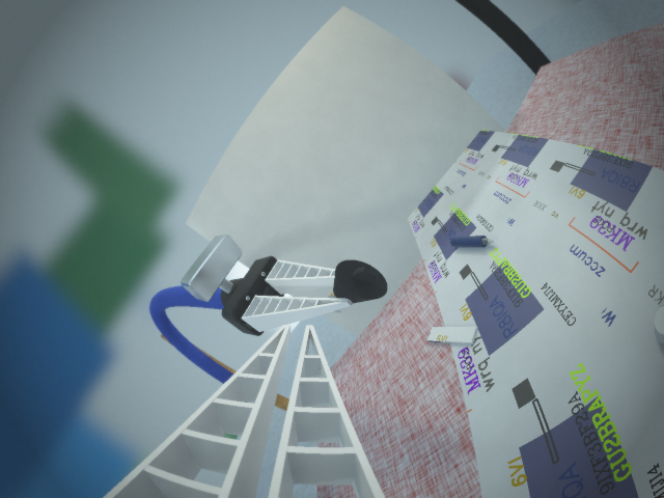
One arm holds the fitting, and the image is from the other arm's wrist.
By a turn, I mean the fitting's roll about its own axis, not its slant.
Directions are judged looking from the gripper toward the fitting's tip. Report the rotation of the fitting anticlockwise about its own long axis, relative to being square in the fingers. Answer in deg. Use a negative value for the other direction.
-8
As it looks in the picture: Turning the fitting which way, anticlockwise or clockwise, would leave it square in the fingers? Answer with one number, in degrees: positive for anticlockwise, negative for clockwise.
-8
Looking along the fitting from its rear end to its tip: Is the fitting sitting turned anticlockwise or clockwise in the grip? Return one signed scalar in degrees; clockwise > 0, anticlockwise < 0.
+8
